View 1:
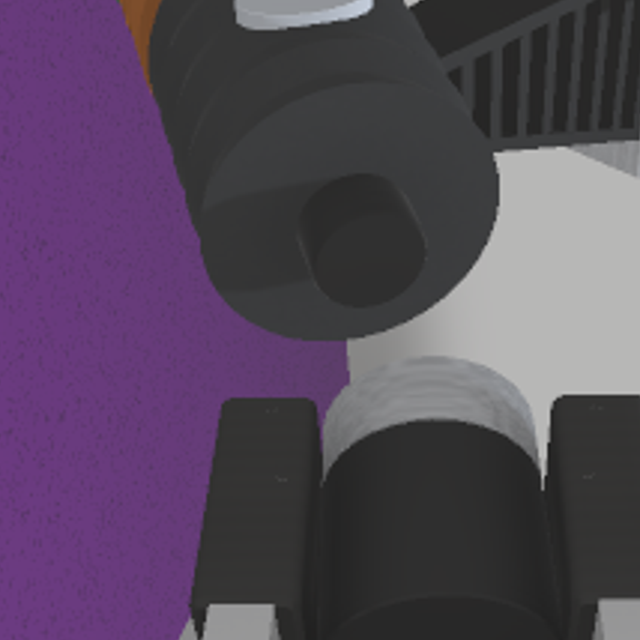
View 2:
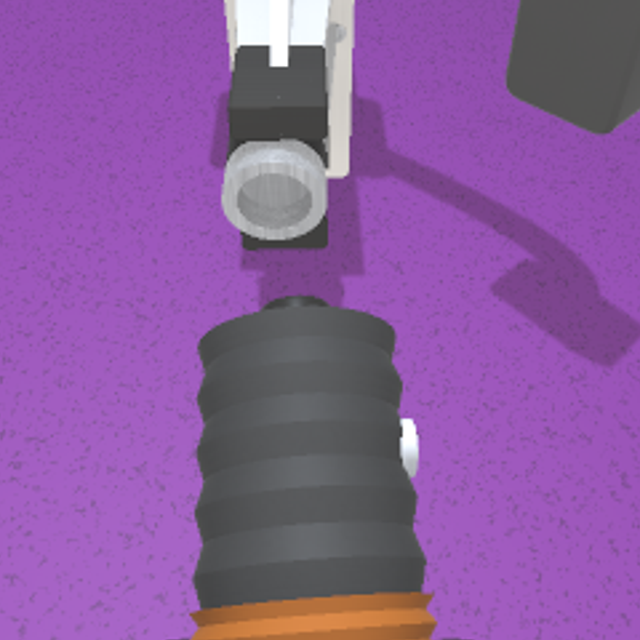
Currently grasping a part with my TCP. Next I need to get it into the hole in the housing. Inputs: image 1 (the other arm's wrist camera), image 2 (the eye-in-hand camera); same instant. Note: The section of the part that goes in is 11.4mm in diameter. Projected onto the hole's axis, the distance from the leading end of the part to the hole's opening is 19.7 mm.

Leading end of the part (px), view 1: [371, 262]
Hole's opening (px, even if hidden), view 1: [428, 436]
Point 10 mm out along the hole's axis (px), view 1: [424, 358]
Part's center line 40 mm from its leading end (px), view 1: [276, 44]
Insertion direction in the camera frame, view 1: [0.05, 0.74, -0.67]
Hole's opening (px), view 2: [274, 203]
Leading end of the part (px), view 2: [295, 310]
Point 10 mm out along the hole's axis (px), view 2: [272, 244]
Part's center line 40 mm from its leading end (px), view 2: [312, 601]
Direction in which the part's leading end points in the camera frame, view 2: [-0.07, -0.85, 0.52]
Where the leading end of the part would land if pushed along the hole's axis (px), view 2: [296, 222]
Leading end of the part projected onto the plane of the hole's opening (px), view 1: [372, 407]
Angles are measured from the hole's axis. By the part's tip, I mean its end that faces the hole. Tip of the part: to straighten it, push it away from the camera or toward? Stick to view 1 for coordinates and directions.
Toward
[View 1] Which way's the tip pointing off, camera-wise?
Away from the camera.
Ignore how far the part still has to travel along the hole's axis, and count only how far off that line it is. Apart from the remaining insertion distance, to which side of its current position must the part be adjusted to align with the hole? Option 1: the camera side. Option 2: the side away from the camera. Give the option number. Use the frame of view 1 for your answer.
2
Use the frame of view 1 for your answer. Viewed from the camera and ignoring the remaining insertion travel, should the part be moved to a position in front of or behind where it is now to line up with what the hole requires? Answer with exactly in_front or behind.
behind
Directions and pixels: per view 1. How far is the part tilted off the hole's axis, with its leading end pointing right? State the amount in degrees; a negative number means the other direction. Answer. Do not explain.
15.1
